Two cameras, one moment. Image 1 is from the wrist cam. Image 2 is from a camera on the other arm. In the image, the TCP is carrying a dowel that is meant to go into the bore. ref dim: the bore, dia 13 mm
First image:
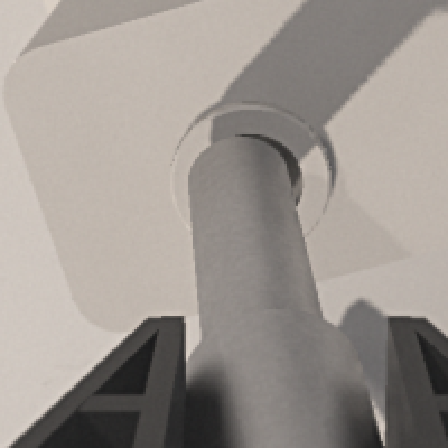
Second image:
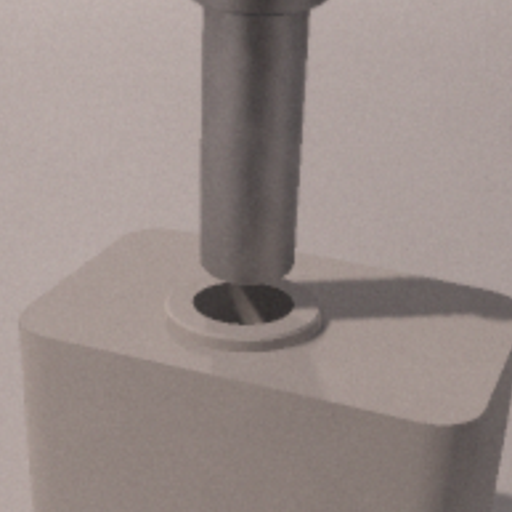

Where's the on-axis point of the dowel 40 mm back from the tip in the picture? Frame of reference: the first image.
(276, 411)
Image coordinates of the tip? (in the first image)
(238, 181)
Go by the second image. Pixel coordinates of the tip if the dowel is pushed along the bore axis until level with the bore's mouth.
(245, 293)
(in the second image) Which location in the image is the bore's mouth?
(243, 302)
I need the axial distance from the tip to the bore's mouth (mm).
5 mm
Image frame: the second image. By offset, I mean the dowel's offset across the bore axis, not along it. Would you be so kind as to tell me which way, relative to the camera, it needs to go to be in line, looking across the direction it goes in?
Toward the camera
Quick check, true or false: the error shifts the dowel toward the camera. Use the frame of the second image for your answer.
False
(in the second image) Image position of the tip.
(247, 258)
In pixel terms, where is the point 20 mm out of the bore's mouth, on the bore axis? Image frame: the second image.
(249, 153)
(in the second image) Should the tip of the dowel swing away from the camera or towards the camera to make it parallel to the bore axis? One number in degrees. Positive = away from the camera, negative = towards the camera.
-10
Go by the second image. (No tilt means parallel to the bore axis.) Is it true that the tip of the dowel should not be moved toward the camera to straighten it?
No
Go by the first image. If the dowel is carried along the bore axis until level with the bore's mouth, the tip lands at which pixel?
(239, 166)
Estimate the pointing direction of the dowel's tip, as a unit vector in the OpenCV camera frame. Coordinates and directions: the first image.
[-0.11, -0.35, 0.93]
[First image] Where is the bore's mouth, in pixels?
(250, 183)
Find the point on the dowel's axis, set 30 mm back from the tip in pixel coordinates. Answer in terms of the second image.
(255, 40)
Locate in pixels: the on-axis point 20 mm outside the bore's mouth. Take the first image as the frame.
(248, 254)
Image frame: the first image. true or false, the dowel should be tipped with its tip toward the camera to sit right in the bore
false
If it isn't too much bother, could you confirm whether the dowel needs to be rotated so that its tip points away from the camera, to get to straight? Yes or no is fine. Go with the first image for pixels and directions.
Yes
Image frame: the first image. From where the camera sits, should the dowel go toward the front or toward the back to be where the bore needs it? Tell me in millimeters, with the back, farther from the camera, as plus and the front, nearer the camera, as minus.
+2 mm
